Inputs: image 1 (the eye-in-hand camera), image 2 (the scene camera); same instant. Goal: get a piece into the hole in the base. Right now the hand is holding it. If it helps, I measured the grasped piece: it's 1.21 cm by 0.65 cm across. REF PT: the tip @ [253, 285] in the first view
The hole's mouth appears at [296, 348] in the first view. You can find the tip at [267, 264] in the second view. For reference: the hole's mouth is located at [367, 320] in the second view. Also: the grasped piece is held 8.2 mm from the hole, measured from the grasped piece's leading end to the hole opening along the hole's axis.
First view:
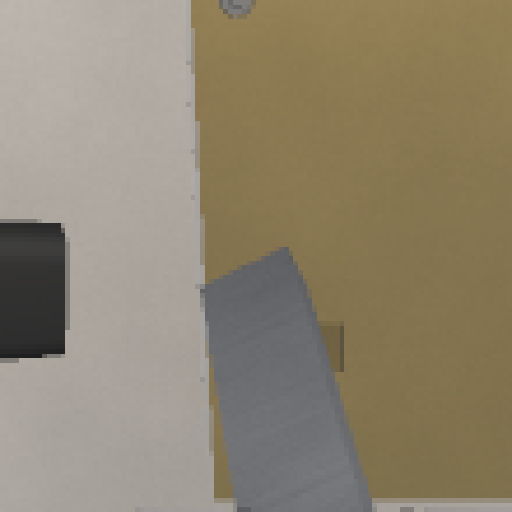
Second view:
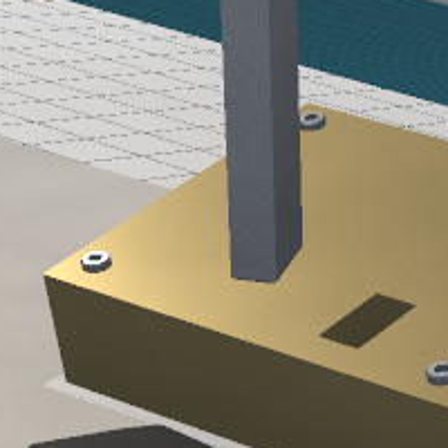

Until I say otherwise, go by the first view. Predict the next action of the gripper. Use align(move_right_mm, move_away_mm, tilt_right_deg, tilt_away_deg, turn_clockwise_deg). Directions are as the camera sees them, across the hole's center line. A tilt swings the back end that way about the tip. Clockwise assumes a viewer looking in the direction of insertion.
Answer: align(6.1, 11.8, -8, -1, 24)
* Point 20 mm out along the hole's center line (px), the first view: [293, 415]
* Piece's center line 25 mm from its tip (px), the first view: [275, 377]
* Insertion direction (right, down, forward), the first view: [0.00, -0.56, 0.83]
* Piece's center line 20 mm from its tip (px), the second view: [263, 129]
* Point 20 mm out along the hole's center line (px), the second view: [348, 193]
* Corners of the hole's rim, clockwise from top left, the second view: [317, 336], [376, 293], [416, 305], [358, 349]
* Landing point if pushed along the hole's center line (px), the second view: [275, 316]
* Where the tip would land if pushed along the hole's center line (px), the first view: [256, 261]
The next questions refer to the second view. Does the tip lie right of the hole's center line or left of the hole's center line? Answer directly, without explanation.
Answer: Left
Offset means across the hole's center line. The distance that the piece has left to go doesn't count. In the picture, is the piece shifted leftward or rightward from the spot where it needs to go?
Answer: It's shifted leftward.
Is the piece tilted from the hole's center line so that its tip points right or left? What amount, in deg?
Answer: 6.9° left
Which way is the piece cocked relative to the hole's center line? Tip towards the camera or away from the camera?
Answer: Towards
